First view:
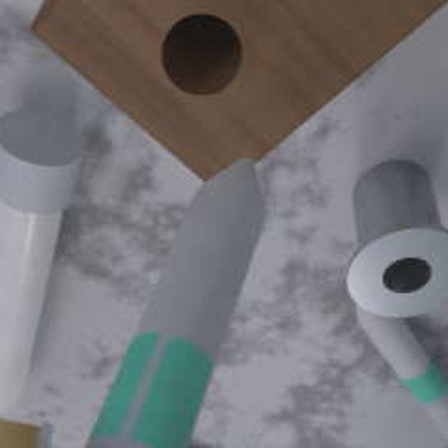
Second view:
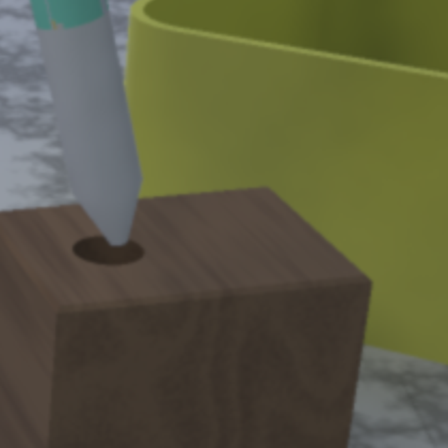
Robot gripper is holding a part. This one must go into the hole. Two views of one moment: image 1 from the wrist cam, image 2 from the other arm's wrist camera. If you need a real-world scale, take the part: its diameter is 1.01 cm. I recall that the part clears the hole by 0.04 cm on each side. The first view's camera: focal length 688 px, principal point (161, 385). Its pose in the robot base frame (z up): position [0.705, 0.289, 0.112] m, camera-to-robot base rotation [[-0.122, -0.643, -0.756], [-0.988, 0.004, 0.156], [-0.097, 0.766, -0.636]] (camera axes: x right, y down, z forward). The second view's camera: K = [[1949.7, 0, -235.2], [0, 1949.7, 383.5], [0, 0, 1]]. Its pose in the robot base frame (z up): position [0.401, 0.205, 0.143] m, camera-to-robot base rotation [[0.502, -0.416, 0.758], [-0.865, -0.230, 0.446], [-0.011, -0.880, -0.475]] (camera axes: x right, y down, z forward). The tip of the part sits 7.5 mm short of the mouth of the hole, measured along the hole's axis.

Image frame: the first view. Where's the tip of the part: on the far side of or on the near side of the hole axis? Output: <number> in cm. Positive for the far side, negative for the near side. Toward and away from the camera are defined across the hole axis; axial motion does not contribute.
+1.1

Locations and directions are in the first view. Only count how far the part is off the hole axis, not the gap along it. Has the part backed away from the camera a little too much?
Yes

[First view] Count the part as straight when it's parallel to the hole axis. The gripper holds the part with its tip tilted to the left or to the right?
The tip is tilted to the right.

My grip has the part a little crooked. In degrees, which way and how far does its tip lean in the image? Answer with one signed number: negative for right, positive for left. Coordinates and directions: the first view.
-13°

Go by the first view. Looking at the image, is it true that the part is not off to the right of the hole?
No

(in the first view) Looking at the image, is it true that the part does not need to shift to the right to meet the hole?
Yes

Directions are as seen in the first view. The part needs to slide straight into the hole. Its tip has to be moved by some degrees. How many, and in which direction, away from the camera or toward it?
8 degrees, away from the camera.

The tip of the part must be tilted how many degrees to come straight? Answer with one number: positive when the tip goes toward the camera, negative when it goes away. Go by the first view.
-8°

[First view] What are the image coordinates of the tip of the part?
(246, 164)

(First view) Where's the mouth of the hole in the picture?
(201, 56)

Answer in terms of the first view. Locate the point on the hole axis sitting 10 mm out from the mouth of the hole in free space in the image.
(196, 92)

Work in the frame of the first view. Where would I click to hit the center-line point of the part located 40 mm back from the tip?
(156, 397)

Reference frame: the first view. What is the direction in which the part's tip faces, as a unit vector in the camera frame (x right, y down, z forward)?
[0.31, -0.81, 0.50]

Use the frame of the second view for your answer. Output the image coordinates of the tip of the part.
(119, 241)

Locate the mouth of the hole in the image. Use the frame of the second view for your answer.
(108, 250)

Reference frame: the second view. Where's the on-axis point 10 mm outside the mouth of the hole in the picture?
(113, 189)

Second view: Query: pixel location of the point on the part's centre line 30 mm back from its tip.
(78, 48)

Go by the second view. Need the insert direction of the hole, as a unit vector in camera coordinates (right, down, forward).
[0.01, 0.88, 0.48]

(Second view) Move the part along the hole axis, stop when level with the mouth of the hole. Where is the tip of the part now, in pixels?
(115, 288)

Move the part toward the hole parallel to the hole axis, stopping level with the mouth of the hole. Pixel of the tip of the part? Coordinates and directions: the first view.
(247, 136)
